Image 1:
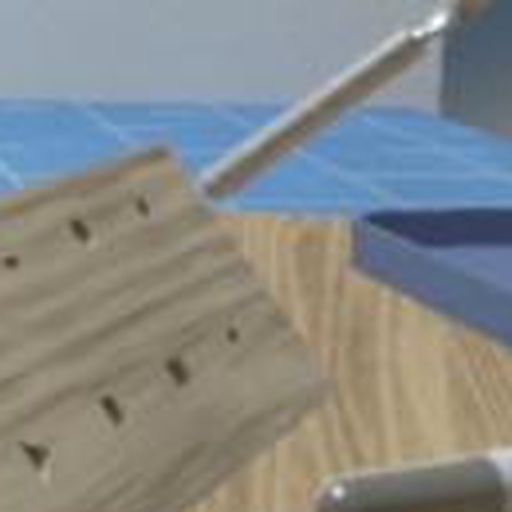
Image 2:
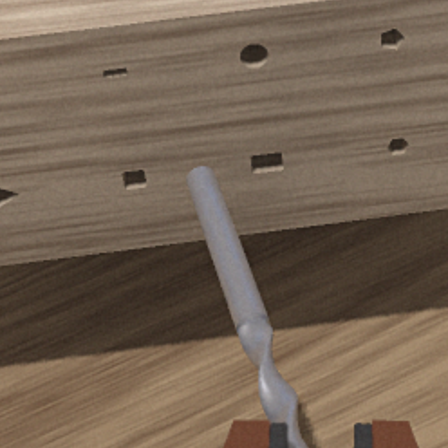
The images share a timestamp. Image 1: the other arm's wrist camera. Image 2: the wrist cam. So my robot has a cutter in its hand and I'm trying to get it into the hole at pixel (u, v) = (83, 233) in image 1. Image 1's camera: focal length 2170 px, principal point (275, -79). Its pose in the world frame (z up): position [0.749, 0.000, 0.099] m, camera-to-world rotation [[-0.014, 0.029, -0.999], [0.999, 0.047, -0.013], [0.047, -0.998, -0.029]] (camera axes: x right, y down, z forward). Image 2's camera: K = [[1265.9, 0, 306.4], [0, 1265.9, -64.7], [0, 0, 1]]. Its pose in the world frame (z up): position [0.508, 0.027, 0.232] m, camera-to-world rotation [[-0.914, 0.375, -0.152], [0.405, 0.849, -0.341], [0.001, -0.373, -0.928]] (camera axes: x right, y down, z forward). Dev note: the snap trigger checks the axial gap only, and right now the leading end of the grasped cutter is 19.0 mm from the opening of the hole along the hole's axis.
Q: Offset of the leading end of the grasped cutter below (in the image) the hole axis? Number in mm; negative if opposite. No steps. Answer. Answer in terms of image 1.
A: +4.8
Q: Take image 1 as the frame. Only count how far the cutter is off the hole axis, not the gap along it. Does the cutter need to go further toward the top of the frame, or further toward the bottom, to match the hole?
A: Further toward the top
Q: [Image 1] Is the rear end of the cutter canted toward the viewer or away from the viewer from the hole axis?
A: away
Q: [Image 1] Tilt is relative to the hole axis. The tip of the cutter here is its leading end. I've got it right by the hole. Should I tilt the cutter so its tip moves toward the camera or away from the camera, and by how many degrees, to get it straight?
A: Tip away from the camera, 11°
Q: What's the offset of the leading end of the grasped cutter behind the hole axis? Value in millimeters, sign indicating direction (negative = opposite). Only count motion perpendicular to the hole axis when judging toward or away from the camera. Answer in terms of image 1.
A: -9.7
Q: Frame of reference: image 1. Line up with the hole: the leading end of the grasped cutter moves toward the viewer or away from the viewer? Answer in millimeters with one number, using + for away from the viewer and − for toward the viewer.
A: +9.7
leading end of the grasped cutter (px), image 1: (206, 191)
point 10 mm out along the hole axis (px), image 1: (145, 184)
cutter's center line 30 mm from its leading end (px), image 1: (423, 34)
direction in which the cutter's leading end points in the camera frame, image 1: [-0.81, 0.59, 0.06]
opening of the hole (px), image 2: (254, 56)
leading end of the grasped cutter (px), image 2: (200, 176)
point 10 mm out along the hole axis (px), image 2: (258, 94)
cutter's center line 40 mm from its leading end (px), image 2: (279, 399)
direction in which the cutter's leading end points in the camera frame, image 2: [-0.29, -0.44, 0.85]
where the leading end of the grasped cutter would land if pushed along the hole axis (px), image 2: (197, 96)
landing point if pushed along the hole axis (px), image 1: (81, 287)
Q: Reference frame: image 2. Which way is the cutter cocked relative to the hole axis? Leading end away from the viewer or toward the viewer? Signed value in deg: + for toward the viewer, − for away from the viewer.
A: 0
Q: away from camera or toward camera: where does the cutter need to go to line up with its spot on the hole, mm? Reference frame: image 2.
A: toward camera, 6.3 mm
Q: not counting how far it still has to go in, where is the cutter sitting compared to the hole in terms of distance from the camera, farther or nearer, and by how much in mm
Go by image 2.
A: farther, 6.3 mm
